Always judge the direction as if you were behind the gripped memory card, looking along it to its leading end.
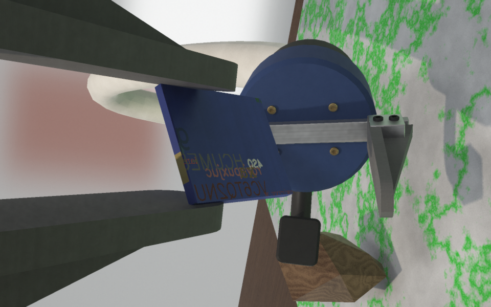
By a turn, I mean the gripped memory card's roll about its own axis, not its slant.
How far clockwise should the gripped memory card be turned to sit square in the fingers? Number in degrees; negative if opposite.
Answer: 30.1

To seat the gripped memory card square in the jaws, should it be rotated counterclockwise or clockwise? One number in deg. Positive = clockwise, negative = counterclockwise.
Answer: 30.1
